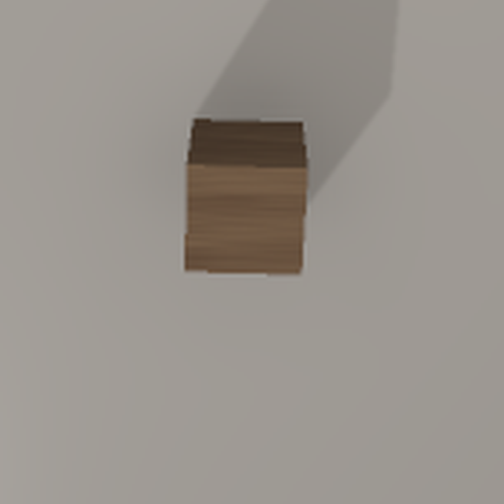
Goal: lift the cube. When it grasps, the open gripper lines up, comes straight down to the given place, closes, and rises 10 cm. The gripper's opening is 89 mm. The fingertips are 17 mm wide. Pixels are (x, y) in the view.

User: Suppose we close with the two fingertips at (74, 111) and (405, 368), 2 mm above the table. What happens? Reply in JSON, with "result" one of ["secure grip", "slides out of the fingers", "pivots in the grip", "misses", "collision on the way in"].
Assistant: {"result": "slides out of the fingers"}
